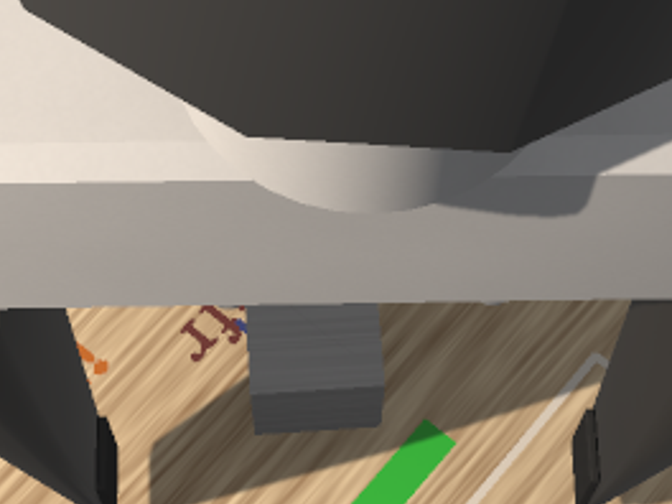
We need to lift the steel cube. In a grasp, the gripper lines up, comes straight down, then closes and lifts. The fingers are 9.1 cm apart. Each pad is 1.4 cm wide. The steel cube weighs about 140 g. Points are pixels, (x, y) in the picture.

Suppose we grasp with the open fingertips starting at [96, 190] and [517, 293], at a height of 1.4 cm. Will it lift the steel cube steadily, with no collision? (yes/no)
no
